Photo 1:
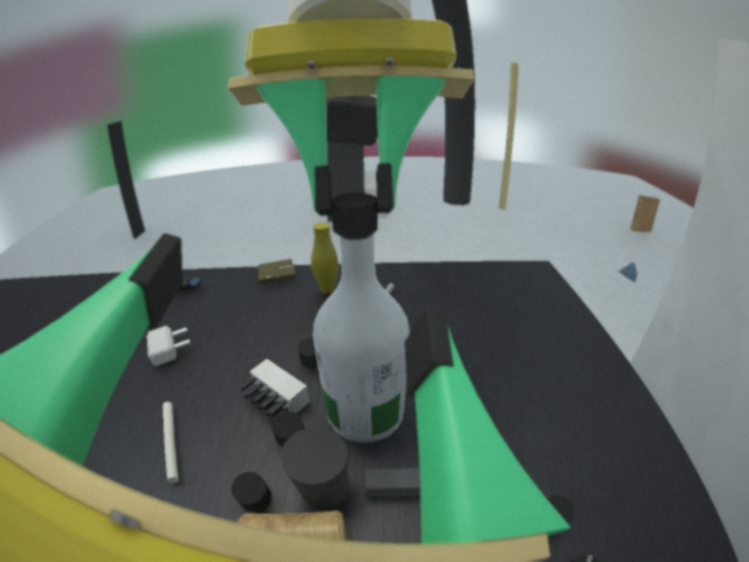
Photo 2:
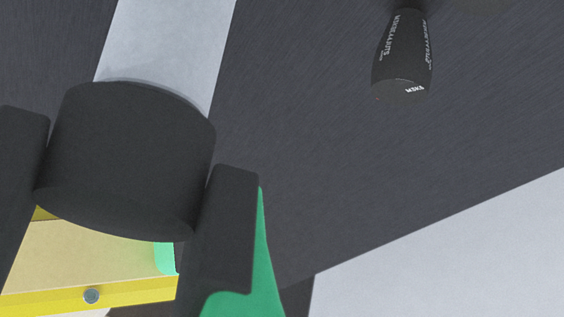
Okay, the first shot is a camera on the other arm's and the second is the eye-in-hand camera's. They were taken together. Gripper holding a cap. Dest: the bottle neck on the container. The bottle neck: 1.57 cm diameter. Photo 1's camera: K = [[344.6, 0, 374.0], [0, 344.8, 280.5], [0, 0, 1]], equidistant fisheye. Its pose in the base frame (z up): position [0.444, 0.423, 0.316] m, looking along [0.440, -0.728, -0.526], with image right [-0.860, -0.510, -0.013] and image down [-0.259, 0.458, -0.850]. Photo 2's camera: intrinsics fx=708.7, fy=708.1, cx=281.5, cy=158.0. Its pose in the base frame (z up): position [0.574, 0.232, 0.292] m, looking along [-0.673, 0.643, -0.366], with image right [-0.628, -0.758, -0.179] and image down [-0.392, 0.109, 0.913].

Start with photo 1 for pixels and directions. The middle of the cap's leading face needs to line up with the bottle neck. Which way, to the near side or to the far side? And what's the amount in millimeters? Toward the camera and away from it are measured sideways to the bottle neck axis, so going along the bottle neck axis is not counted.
Near side, 0.6 mm
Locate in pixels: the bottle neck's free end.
[356, 233]
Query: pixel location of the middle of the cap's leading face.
[355, 228]
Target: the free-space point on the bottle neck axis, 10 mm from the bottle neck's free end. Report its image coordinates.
[355, 212]
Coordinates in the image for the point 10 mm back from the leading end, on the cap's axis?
[354, 207]
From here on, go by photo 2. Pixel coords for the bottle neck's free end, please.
[148, 108]
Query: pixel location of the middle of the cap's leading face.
[141, 118]
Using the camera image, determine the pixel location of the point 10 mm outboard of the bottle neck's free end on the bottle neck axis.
[129, 177]
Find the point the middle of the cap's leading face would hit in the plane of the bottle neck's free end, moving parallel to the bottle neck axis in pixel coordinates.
[145, 106]
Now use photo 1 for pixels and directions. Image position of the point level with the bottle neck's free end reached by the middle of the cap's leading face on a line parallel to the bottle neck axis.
[355, 232]
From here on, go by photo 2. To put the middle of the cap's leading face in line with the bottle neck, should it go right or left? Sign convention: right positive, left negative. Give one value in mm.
+0.5
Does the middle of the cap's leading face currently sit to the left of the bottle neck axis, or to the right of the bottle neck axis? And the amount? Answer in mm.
Left, 0.5 mm
